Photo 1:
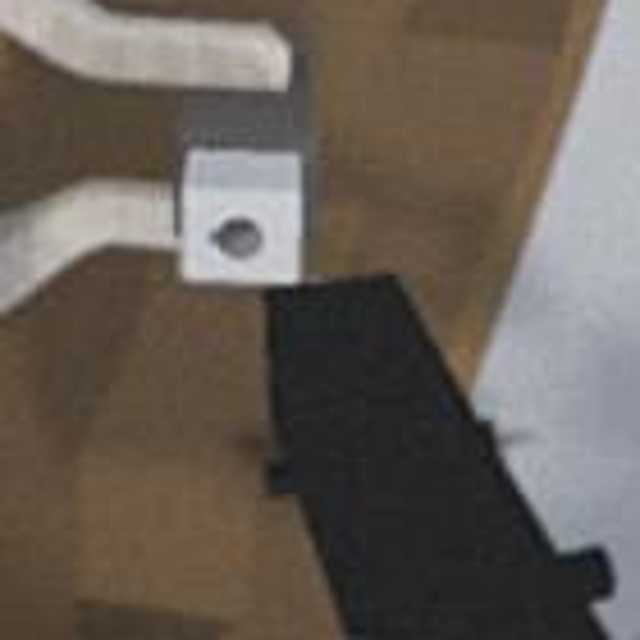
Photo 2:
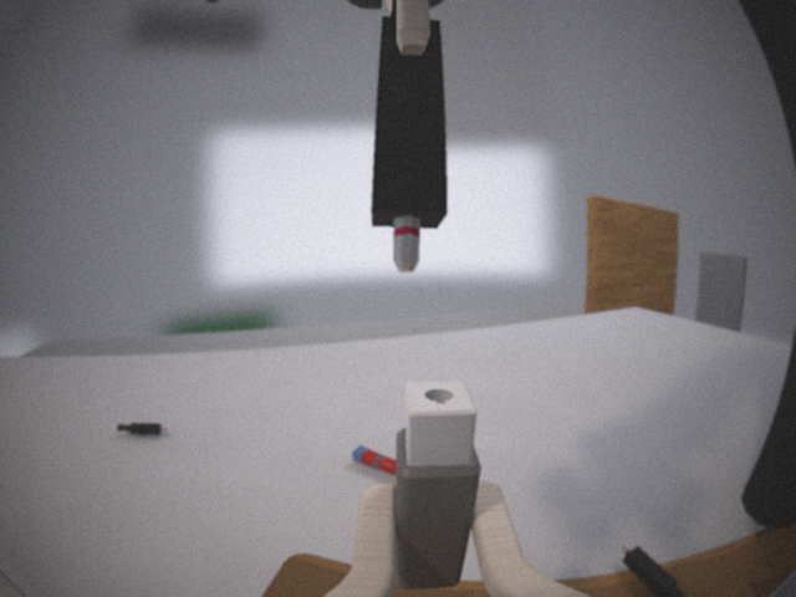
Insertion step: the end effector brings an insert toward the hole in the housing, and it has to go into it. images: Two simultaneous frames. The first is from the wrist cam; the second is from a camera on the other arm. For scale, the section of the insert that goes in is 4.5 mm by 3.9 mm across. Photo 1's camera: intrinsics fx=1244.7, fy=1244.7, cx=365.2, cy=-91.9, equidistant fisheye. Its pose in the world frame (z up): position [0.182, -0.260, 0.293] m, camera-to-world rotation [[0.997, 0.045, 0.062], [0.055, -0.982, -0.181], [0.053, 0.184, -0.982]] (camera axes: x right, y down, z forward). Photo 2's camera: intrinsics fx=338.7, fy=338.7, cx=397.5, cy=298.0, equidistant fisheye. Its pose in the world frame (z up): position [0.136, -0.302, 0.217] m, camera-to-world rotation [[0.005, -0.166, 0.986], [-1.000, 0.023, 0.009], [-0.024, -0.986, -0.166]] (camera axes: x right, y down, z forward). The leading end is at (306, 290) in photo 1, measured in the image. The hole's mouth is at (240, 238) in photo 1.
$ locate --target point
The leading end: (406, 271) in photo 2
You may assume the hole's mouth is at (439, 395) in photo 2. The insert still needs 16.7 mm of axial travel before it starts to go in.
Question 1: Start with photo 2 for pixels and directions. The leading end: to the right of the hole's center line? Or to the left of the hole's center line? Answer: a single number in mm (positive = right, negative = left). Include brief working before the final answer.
Leading end at (406, 271), hole at (439, 395)
Gap along the axis ≈ 16.7 mm
Pushed straight in, it lands at (405, 380)
Its miss has a component of 34.0 px left
Scale that way ≈ 6.8 px/mm
Offset = 34.0 / 6.8 = 5.0 mm
Final answer: -5.0
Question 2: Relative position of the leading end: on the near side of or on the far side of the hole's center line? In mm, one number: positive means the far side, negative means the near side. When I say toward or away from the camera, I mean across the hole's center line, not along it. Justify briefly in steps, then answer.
Photo 2: leading end at (406, 271), hole at (439, 395)
Photo 1: leading end at (306, 290), hole at (240, 238)
Let g be the gap along the axis, d the offset away from photo 2's camera, and s the offset to the right in photo 2
s ≈ -5.0 mm
In photo 2 it looks 17.1 mm out along the axis: 0.9 g + 0.43 d + 0.02 s = 17.1
In photo 1 it looks 5.0 mm across the axis (right is positive): 1.0 d - 0.01 s = 5.0
Solving: g = 16.7 mm, d = 5.0 mm
Final answer: 5.0
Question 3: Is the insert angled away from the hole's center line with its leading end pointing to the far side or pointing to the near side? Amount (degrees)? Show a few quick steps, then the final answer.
If it were straight, the insert would be seen about 85° from end-on
It's seen about 97° from end-on
Its rear end leans 97 - 85 = 12° to the far side, so its leading end points to the near side
Final answer: 12° to the near side
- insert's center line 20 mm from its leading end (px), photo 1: (380, 458)
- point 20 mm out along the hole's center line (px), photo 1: (229, 365)
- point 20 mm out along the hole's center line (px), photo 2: (443, 249)
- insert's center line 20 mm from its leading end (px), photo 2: (408, 145)
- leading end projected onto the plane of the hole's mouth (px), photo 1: (304, 192)
